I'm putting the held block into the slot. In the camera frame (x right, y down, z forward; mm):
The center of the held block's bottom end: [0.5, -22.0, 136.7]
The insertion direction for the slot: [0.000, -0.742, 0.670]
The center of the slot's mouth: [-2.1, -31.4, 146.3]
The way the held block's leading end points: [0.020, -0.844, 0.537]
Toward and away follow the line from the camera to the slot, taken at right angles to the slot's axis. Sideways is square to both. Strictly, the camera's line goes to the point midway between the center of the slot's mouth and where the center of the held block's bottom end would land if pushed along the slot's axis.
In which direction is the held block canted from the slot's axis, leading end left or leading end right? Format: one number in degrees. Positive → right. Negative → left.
1
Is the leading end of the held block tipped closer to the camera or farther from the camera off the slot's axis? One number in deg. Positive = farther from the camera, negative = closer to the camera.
-10
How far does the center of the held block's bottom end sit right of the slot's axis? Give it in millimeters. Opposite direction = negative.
2.6
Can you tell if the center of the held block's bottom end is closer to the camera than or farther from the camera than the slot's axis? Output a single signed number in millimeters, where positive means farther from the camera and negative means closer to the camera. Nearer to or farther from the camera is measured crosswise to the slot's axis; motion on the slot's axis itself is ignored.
-0.8
